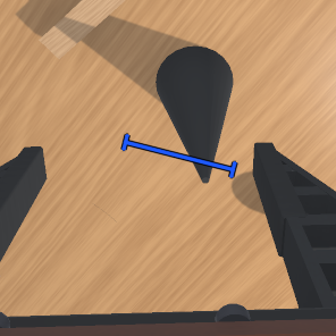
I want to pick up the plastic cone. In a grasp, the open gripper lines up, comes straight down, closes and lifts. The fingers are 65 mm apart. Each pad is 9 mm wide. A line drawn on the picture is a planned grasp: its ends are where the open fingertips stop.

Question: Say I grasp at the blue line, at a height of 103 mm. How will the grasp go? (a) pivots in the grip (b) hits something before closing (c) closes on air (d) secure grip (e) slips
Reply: d
